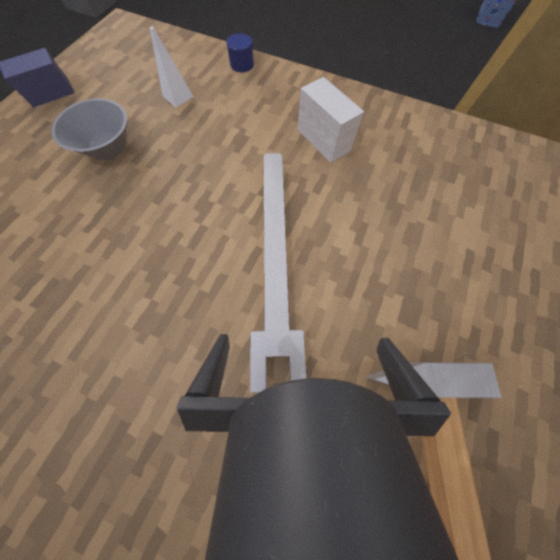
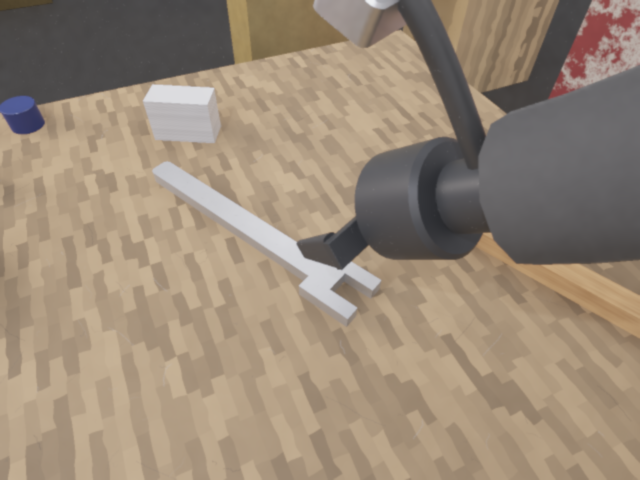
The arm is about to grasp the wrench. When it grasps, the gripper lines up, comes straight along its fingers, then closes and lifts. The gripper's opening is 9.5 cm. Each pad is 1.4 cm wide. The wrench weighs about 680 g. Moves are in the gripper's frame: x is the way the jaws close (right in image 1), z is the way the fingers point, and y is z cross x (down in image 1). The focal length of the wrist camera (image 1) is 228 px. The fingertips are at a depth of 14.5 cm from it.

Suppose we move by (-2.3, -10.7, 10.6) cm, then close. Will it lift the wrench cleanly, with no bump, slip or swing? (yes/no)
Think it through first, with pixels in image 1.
Open fingertips: (213, 144) and (334, 146)
Their height above the table: 9.3 cm
Way in: clear.
Between the pads: nothing. They close 9.7 cm to the side of it.
Answer: no
